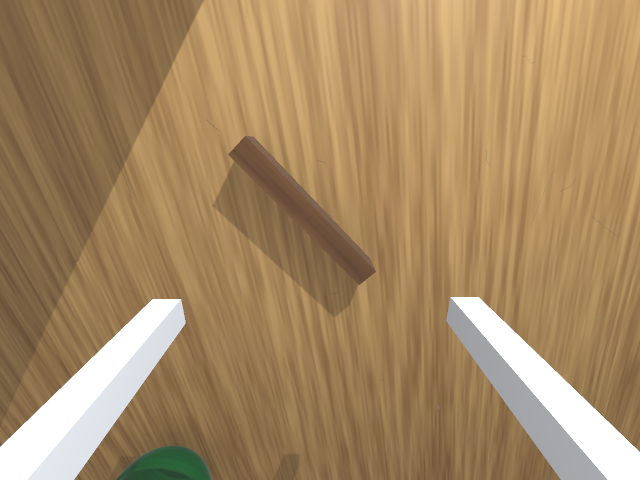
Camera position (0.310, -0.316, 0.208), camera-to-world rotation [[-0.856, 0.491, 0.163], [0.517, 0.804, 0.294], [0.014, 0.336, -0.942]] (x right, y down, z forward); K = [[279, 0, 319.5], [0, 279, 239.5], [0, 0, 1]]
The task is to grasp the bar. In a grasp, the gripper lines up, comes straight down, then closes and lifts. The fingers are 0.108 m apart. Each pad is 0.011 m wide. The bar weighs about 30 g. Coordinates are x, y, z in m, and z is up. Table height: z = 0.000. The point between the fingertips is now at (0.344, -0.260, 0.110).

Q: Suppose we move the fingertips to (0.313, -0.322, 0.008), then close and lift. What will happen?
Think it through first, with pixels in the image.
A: Open fingertips: (226, 134) and (387, 134)
Their height above the table: 0.008 m
Way in: clear.
The fingers overlap it by 0.016 m from their tips.
They only catch its edge, so the first finger pushes it aside.
Answer: A finger catches its edge, and pushes it aside.

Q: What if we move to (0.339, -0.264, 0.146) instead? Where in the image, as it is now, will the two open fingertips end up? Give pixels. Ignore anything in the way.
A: (128, 369) and (513, 365)

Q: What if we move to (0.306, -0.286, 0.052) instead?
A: (251, 186) and (445, 185)
